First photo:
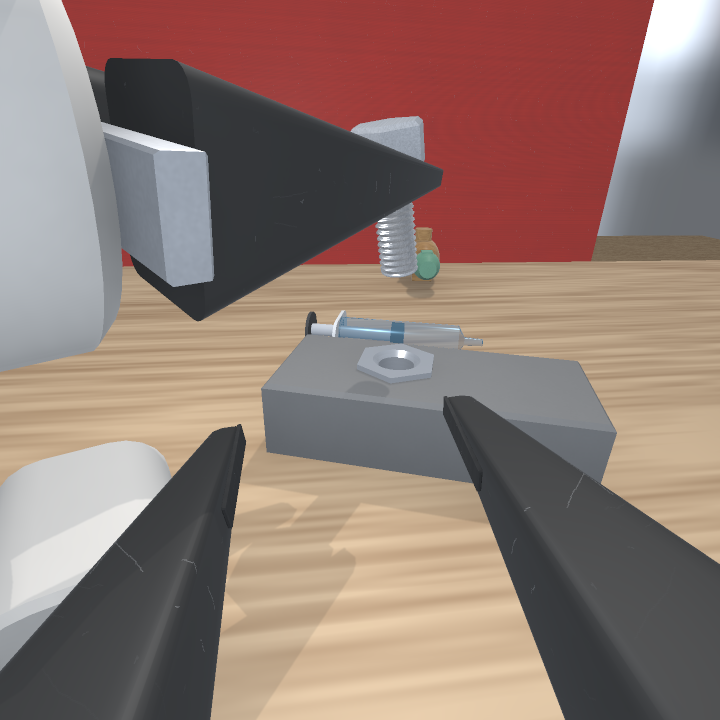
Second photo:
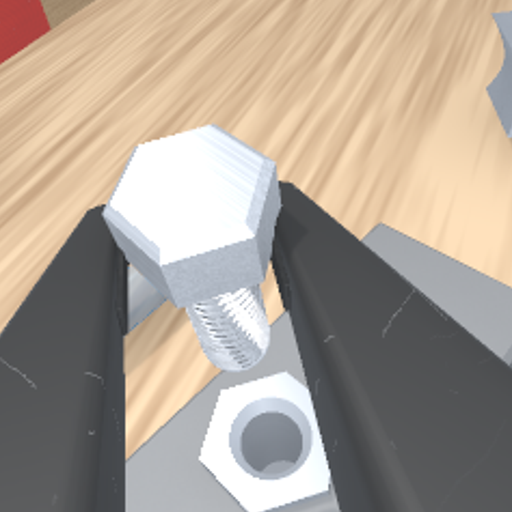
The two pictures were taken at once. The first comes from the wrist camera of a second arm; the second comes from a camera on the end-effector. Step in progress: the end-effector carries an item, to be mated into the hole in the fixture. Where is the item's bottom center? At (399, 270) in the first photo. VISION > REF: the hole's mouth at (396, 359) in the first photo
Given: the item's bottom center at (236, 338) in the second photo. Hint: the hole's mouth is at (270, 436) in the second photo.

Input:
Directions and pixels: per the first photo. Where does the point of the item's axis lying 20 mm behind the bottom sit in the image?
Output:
(393, 206)
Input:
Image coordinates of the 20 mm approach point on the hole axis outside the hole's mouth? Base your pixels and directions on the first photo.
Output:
(400, 303)
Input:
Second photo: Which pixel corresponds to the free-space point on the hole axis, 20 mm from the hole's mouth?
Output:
(255, 376)
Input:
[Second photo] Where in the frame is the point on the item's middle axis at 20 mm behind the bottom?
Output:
(217, 277)
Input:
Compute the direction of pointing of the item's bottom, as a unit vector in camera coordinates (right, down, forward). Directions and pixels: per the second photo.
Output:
[0.16, 0.70, 0.70]
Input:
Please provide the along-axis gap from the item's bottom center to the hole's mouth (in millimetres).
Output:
30.4
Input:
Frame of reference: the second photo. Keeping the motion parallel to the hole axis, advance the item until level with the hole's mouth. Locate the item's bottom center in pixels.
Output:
(261, 435)
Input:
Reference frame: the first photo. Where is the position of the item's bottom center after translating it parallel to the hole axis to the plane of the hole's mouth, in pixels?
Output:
(394, 357)
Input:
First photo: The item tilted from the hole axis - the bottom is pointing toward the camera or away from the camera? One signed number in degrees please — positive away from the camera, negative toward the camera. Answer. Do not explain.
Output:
8
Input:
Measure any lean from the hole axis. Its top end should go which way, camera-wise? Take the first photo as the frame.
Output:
Away from the camera.
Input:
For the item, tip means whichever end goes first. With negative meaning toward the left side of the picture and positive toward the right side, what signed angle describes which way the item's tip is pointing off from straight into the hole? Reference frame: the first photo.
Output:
+8°
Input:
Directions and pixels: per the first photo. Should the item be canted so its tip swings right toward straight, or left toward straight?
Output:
Left
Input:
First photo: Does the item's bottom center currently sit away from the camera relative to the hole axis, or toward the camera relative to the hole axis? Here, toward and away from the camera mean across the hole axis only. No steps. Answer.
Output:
Away
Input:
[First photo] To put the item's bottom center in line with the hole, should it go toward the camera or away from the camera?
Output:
Toward
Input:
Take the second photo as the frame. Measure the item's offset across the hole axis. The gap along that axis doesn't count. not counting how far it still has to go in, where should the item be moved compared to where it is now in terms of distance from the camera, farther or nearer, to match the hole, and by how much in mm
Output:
nearer, 0.7 mm
